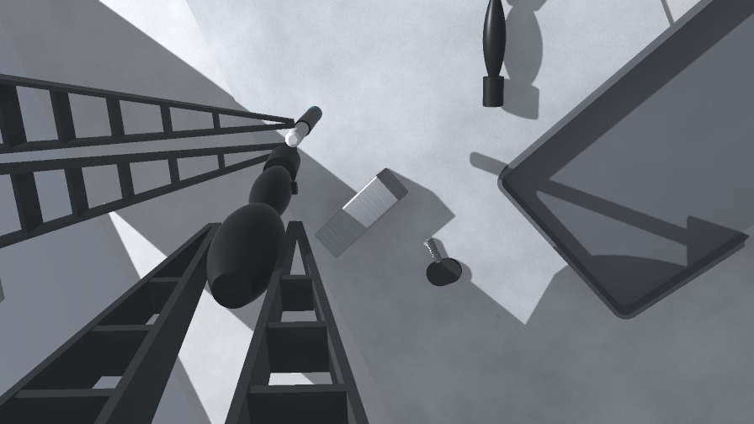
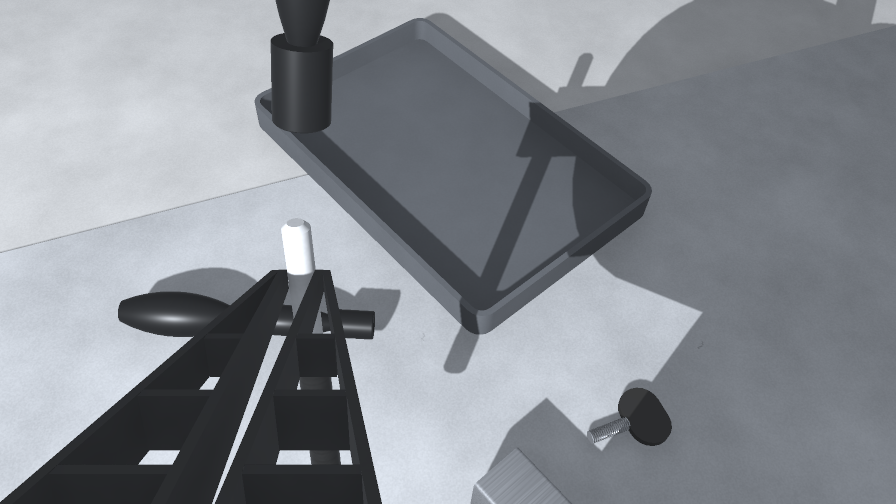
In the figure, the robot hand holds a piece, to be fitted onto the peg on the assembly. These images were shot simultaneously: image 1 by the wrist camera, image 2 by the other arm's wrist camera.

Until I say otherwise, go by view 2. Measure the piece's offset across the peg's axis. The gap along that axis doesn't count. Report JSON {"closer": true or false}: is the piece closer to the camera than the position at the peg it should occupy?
{"closer": true}
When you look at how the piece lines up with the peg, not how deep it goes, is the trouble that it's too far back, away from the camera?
No
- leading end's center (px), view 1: [284, 160]
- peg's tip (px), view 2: [295, 222]
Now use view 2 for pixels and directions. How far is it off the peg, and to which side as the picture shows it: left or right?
3.6 mm to the right
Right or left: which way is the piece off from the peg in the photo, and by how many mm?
Right, 3.6 mm
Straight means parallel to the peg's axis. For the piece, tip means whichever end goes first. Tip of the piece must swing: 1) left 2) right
2
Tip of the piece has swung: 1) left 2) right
1
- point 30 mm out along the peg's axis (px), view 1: [281, 153]
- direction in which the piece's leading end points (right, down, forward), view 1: [-0.02, -0.36, 0.93]
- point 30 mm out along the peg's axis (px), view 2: [277, 81]
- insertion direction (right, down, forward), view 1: [0.00, -0.26, 0.97]
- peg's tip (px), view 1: [292, 139]
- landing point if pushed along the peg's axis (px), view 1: [292, 149]
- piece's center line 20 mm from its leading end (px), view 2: [302, 14]
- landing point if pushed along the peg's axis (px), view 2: [313, 223]
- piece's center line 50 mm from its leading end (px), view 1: [263, 211]
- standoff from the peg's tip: 22.3 mm
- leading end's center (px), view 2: [301, 121]
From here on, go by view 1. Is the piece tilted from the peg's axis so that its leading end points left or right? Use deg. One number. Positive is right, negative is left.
-1
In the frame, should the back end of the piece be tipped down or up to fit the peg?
up
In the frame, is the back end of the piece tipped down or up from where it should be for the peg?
down
